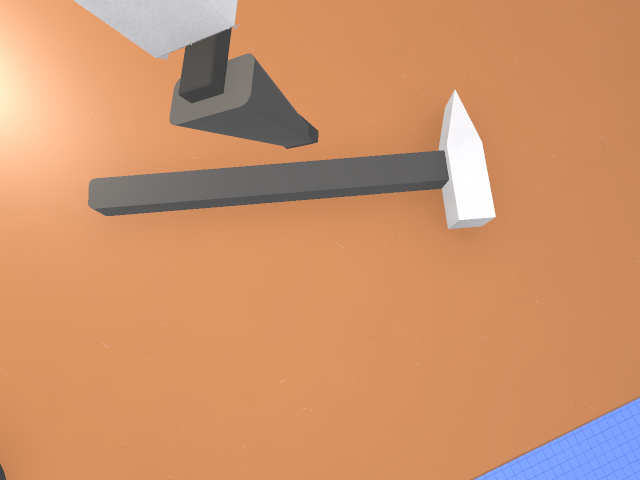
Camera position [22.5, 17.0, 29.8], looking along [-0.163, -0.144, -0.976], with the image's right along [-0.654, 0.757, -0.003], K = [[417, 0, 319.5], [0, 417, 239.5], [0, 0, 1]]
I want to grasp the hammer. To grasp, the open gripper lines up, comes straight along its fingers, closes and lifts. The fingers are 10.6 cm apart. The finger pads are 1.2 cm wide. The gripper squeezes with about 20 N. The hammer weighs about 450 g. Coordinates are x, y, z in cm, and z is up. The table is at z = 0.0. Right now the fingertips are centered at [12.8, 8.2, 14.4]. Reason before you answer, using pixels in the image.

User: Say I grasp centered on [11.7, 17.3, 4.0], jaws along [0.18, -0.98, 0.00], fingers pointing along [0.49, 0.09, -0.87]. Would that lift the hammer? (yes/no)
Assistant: Open fingertips: [361, 167] and [507, 246]
Their height above the table: 4.0 cm
Way in: clear.
Between the pads: nothing. They close 2.1 cm short of it.
Answer: no
